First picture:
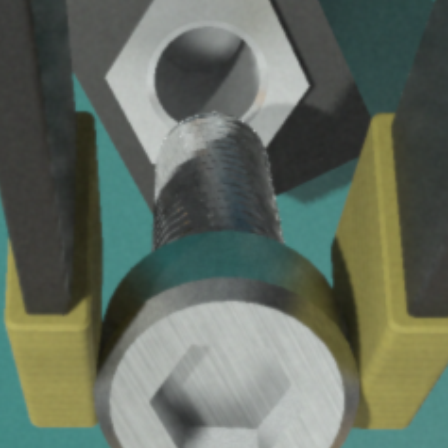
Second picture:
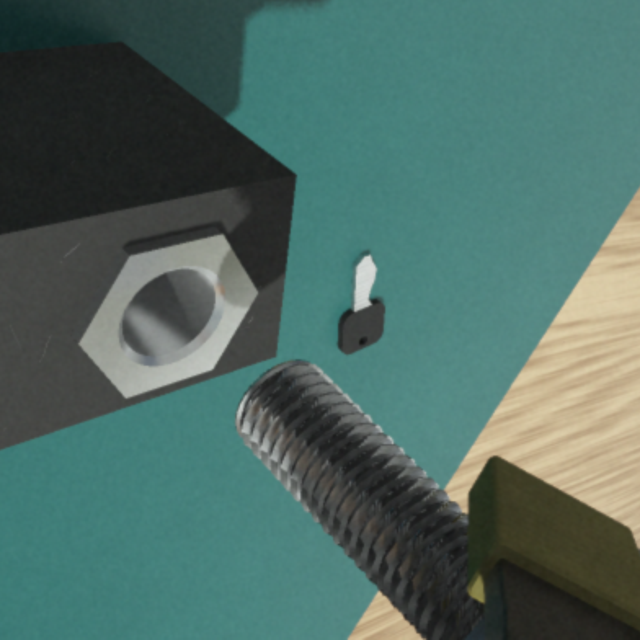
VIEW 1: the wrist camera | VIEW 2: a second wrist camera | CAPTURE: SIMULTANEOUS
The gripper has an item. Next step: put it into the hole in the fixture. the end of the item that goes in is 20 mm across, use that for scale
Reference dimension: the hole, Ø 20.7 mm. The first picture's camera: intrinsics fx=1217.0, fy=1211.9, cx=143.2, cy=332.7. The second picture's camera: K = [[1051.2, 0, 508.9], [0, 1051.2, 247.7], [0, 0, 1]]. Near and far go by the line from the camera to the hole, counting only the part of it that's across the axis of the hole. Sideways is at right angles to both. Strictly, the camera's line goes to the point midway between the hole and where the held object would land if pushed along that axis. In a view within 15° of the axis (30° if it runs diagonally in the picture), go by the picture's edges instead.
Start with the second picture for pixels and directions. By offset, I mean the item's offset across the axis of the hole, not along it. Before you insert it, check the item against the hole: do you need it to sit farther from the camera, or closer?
Closer

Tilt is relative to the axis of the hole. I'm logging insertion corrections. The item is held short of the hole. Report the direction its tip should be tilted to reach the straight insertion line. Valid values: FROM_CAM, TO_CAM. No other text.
FROM_CAM

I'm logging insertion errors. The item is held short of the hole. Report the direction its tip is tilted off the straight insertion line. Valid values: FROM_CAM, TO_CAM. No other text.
TO_CAM
